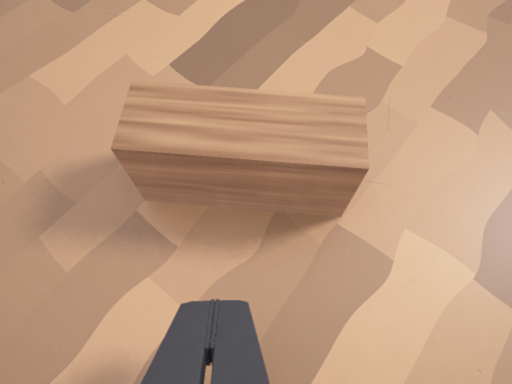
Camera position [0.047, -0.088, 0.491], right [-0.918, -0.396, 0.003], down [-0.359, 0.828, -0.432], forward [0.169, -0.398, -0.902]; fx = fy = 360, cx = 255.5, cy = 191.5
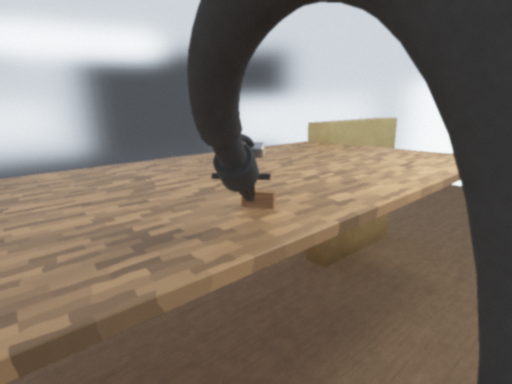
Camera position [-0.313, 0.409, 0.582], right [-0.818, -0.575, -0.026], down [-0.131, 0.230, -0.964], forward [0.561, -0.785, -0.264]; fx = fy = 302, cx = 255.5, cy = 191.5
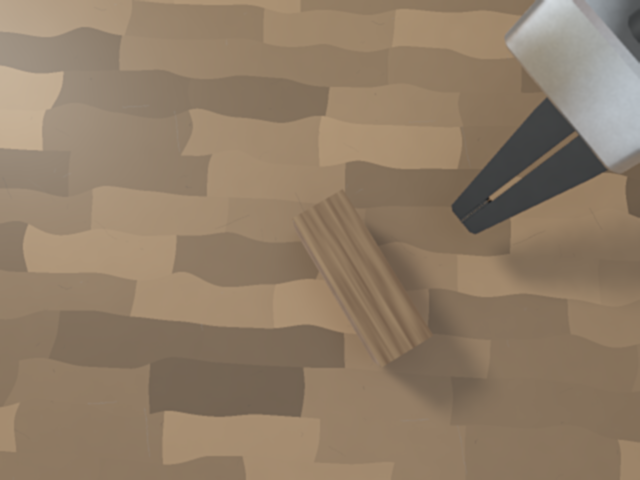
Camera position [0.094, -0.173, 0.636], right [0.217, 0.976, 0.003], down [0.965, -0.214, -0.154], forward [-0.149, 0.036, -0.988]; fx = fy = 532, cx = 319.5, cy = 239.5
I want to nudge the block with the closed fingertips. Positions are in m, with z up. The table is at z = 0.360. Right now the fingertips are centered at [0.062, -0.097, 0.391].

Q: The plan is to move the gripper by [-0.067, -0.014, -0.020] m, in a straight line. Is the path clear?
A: Yes.

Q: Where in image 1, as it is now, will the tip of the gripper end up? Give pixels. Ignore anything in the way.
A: [443, 365]

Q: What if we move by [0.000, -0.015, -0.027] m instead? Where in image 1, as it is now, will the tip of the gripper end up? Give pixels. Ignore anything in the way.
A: [242, 277]

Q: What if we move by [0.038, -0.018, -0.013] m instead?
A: [142, 215]
